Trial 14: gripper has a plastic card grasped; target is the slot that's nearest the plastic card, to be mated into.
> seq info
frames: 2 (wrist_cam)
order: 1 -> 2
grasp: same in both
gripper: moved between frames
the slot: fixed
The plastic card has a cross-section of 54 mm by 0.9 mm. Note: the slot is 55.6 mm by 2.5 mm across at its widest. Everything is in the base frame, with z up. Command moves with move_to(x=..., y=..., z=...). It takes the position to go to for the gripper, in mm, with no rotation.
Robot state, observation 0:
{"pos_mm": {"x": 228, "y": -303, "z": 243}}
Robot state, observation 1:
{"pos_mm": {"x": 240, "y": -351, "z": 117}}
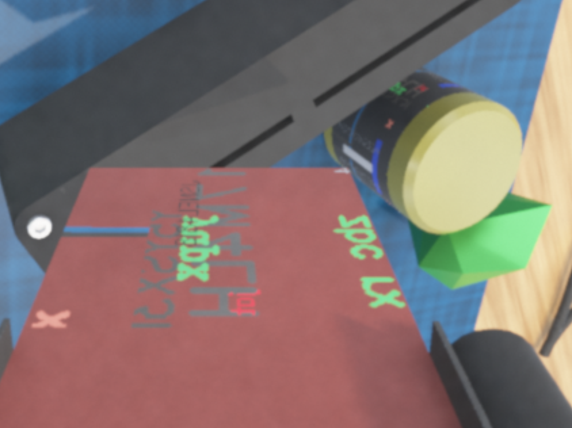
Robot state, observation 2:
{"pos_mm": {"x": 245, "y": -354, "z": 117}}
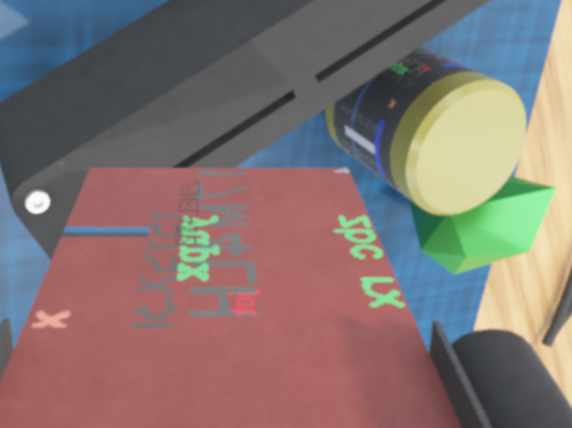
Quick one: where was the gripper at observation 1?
{"x": 240, "y": -351, "z": 117}
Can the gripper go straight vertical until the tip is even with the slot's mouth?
move_to(x=245, y=-354, z=100)
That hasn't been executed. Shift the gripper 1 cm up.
move_to(x=245, y=-354, z=127)
